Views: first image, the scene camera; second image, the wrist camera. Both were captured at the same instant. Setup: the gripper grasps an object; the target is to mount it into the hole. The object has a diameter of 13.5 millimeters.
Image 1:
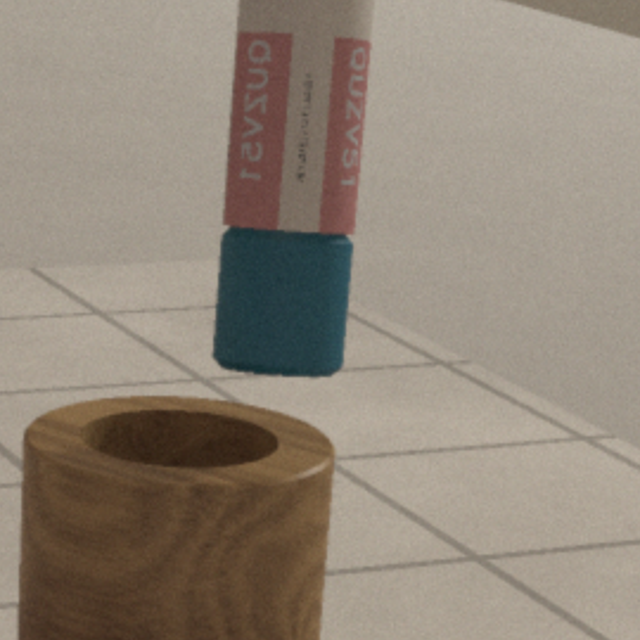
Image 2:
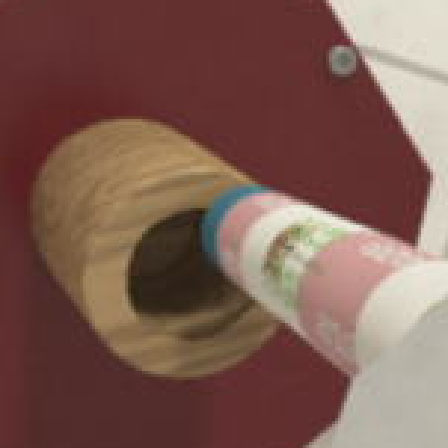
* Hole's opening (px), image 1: (179, 437)
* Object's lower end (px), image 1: (276, 371)
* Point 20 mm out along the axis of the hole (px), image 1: (190, 245)
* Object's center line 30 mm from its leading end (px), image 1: (301, 69)
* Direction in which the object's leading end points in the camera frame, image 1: [-0.07, 0.97, 0.24]
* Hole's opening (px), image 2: (196, 274)
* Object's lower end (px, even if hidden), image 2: (247, 230)
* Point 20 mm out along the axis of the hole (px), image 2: (236, 312)
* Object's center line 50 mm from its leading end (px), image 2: (327, 277)
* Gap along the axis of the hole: 7.2 mm
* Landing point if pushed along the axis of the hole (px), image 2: (232, 219)
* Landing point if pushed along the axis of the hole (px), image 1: (271, 438)
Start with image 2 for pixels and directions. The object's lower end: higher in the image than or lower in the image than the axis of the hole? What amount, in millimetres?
Higher, 7.7 mm
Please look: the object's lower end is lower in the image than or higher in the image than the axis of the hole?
Higher
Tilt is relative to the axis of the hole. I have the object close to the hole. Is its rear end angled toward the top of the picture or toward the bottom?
Top
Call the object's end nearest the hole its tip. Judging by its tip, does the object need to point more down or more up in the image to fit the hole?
up
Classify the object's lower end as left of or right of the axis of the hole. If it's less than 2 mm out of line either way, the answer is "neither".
Right
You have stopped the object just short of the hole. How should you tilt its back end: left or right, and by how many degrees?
Right, 7°
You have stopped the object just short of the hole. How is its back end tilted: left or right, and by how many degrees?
Left, 7°
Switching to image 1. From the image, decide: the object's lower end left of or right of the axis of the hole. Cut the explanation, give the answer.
Right
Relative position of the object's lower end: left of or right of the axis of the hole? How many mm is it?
Right, 9.6 mm
